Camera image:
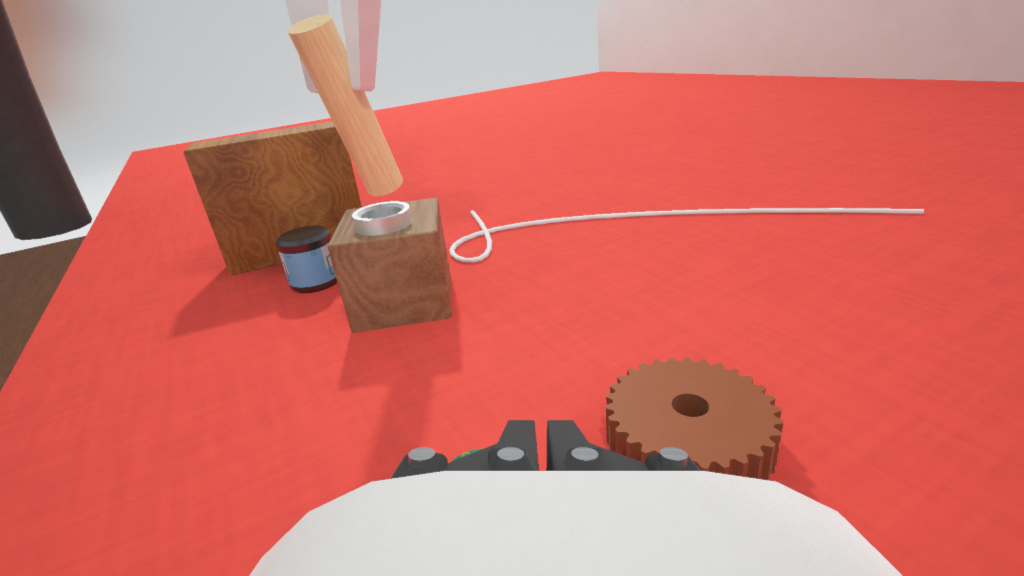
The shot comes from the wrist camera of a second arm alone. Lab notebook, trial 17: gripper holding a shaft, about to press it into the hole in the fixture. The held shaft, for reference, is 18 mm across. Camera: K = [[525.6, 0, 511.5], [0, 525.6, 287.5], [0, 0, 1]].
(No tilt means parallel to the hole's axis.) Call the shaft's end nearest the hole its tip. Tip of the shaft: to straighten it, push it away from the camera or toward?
Toward
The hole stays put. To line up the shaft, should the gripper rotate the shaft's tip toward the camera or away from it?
Rotate the tip 16° toward the camera.
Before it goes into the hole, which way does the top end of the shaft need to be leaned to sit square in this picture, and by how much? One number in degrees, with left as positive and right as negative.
-12°
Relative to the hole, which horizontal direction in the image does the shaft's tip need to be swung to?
Left
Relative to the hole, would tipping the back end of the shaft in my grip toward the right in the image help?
Yes
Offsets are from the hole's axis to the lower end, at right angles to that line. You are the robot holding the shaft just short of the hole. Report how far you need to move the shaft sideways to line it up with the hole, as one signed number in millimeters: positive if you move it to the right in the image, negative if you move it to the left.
-4.7 mm
